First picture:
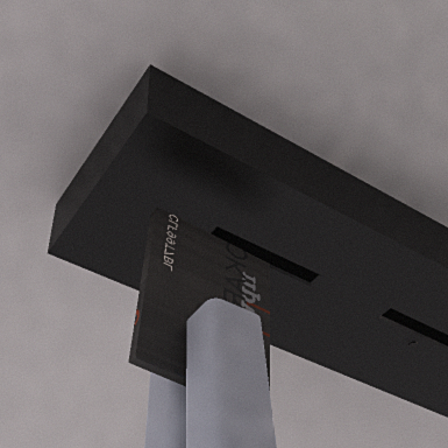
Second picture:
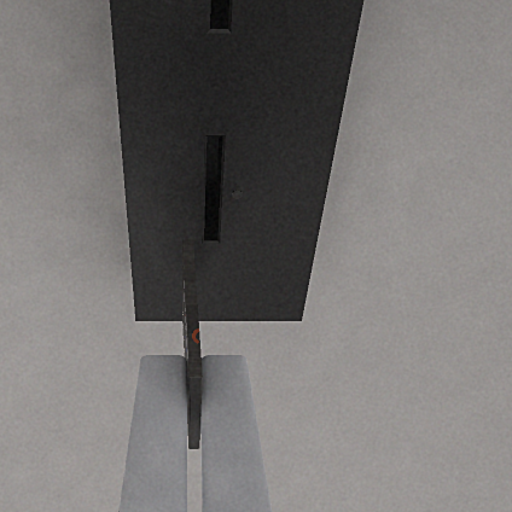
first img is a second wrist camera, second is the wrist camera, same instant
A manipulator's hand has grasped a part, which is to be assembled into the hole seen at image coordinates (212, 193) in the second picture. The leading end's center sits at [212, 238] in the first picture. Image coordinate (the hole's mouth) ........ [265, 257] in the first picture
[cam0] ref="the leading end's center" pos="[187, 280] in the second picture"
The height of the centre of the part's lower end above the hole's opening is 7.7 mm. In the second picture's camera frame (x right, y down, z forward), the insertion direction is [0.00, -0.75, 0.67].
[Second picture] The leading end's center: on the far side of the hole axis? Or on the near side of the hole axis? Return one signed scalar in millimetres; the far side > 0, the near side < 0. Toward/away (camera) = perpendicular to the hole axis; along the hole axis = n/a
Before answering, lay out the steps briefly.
The second picture: leading end at [187, 280], hole at [212, 193]
The first picture: leading end at [212, 238], hole at [265, 257]
Let g be the gap along the axis, d the offset away from the second picture's camera, and s the offset to the right in the second picture
s ≈ -5.4 mm
In the second picture it looks 17.1 mm out along the axis: 0.6 g + 0.8 d + 0.03 s = 17.1
In the first picture it looks -4.2 mm out along the axis: 0.72 g - 0.42 d + 0.55 s = -4.2
Solving: g = 7.6 mm, d = 15.9 mm
So: 15.9
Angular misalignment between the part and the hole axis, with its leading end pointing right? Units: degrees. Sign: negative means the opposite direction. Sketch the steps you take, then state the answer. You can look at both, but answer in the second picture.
Leading end at [187, 280]
30 mm back along its center line: [194, 406]
If it were straight, that would be at [187, 401]
The difference has a component of 6.4 px right
At about 5.71 px/mm, that's 6.4 / 5.71 = 1.1 mm
Its rear end leans asin(1.1 / 30) = 2° that way, so its leading end points left
So: -2
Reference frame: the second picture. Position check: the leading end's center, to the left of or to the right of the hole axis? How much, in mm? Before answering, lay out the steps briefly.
Leading end at [187, 280], hole at [212, 193]
Gap along the axis ≈ 7.7 mm
Pushed straight in, it lands at [187, 255]
Its miss has a component of 26.9 px left
Scale that way ≈ 4.93 px/mm
Offset = 26.9 / 4.93 = 5.5 mm
So: 5.5 mm left
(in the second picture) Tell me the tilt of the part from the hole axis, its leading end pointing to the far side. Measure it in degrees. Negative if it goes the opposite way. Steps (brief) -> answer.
Leading end at [187, 280]
30 mm back along its center line: [194, 406]
If it were straight, that would be at [187, 401]
The difference has a component of 5.6 px to the far side
At about 3.32 px/mm, that's 5.6 / 3.32 = 1.7 mm
Its rear end leans asin(1.7 / 30) = 3° that way, so its leading end points to the near side
So: -3
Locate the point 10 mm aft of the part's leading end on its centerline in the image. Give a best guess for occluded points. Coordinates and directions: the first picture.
[209, 280]
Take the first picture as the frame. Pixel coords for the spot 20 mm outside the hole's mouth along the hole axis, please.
[272, 338]
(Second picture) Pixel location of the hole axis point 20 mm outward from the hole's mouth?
[216, 264]
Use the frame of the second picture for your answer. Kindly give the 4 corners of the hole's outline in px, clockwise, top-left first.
[207, 137], [223, 137], [217, 242], [204, 242]
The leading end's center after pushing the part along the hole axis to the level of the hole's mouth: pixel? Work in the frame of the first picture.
[211, 209]
